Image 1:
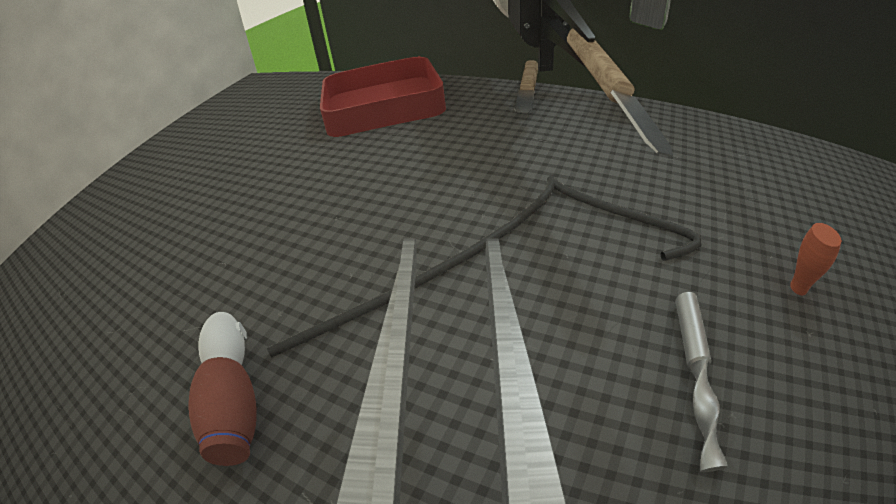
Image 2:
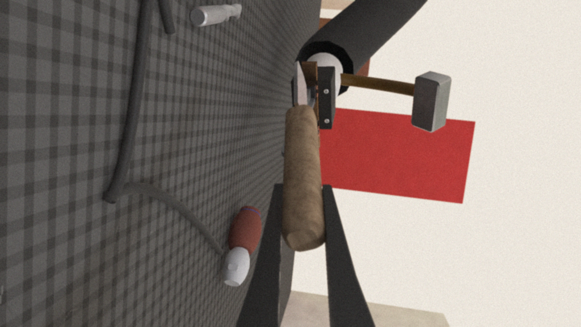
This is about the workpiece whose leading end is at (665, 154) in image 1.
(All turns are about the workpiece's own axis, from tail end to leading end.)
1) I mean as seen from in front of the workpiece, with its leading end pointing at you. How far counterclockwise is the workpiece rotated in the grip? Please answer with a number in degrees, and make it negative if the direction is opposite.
-20
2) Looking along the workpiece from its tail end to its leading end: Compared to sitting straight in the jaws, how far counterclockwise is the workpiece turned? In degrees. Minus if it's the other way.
20
